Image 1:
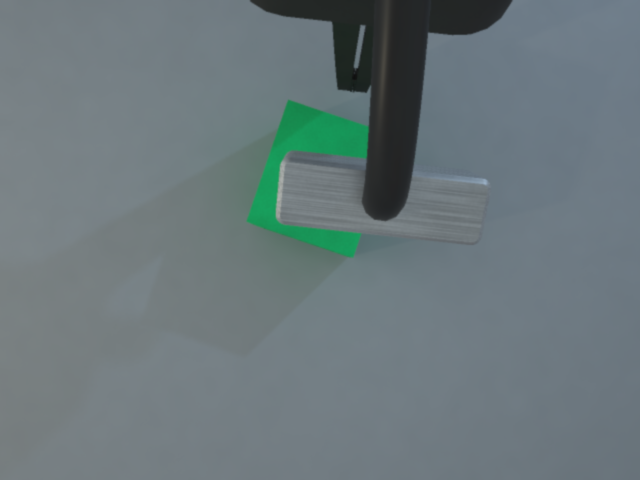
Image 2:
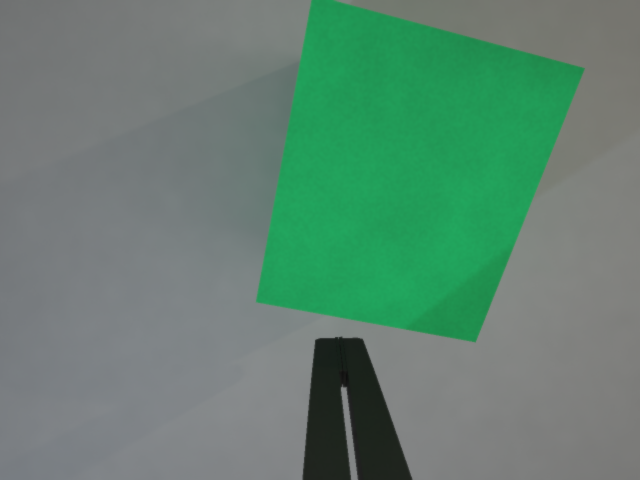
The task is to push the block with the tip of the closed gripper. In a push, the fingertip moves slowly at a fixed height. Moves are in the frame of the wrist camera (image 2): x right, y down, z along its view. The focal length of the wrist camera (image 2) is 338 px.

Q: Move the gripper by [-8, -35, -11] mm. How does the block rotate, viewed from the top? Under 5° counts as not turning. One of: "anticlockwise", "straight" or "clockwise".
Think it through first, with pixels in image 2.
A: The push goes from [338, 344] to [314, 244].
In image 2, it goes mostly up.
The center of mass is at [383, 181].
The push's line passes left of the center of mass.
Pushing up, left of the center of mass, turns it clockwise.
Answer: clockwise
